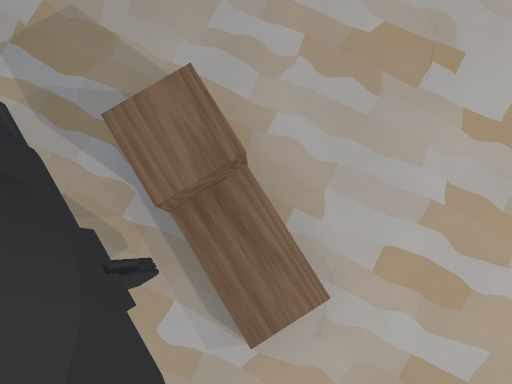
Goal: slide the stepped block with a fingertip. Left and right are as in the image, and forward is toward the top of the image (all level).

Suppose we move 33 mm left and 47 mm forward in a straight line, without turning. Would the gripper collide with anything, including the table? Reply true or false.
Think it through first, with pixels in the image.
Path of the gripper's tip: (144, 271) to (88, 186)
Height above the table: 13 mm to 13 mm
Nothing is in the way.
Answer: false
